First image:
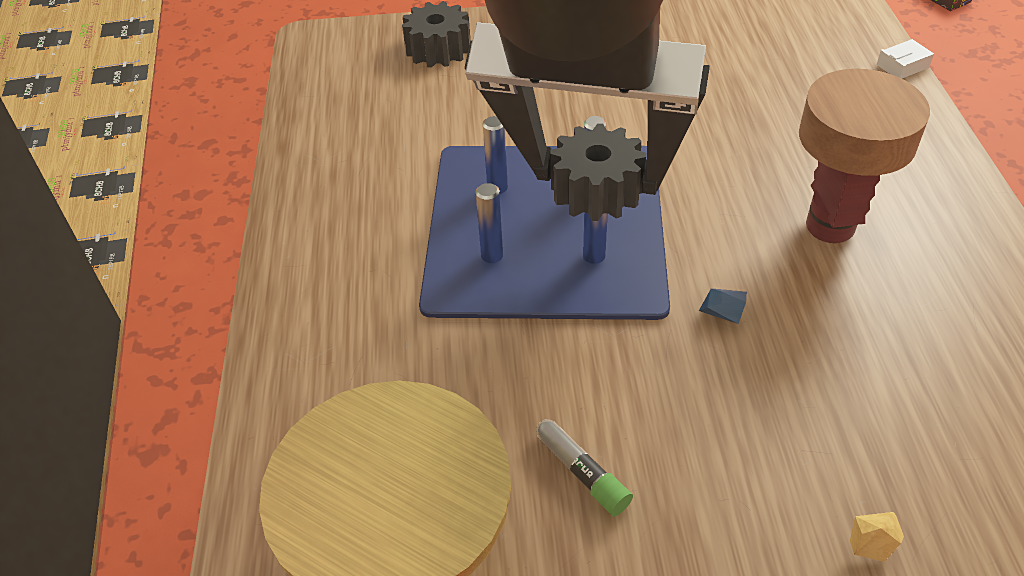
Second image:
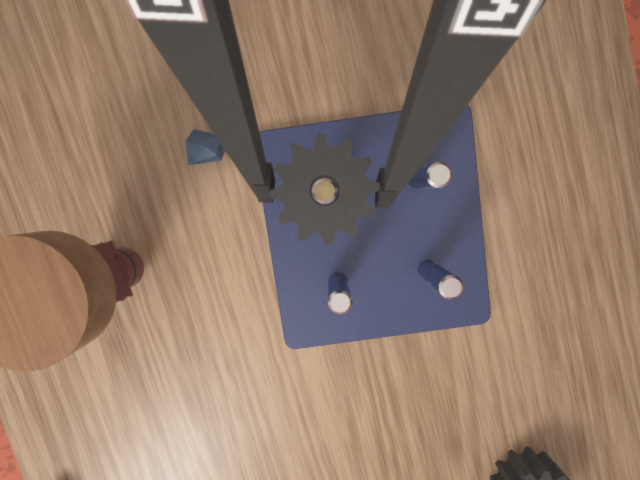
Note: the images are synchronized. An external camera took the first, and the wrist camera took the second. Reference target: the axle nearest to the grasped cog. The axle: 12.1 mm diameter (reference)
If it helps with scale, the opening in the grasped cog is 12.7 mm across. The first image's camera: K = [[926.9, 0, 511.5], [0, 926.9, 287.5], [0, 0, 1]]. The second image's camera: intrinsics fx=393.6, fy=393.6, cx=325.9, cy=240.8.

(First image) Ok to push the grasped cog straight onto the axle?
Yes. It's lined up and straight, so slide it straight on.
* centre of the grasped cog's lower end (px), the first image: (597, 189)
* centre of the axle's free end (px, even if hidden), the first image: (597, 189)
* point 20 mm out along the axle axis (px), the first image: (598, 159)
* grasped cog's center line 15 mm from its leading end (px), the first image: (597, 166)
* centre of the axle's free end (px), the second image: (324, 191)
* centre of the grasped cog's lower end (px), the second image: (324, 191)
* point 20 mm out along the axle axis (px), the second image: (324, 190)
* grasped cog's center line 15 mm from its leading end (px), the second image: (324, 190)
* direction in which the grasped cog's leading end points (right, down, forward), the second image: [-0.01, -0.12, 0.99]
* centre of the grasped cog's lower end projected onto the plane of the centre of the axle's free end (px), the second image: (324, 191)
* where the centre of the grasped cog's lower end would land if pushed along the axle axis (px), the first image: (597, 189)
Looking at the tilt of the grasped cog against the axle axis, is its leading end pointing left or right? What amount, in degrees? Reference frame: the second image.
1° left
